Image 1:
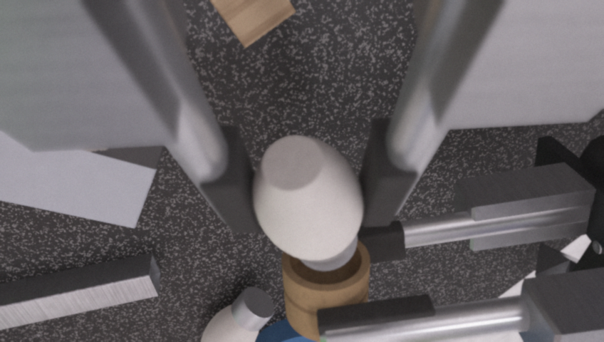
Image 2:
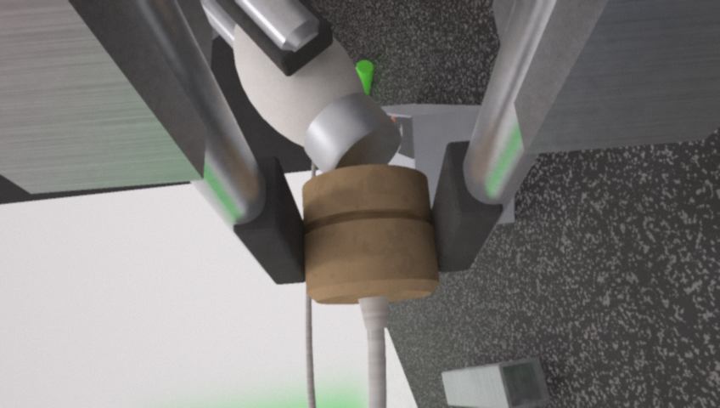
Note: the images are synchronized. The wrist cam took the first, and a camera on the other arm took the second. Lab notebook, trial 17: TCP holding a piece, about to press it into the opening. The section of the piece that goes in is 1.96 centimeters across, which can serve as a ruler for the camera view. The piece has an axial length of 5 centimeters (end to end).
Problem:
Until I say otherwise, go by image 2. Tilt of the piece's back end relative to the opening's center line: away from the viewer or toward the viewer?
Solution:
away

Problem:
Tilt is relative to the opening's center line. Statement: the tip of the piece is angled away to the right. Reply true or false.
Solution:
true
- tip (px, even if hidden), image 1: [325, 239]
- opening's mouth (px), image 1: [325, 257]
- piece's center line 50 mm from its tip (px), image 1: [292, 163]
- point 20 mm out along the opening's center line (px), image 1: [324, 205]
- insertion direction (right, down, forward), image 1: [0.04, 0.86, 0.51]
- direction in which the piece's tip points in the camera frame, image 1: [0.18, 0.45, 0.88]
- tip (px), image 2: [367, 159]
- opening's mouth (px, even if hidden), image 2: [364, 187]
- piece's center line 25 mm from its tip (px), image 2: [307, 88]
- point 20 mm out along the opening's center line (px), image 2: [358, 104]
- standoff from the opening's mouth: 0.63 cm
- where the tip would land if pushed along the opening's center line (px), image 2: [369, 186]
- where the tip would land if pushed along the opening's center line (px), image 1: [325, 255]
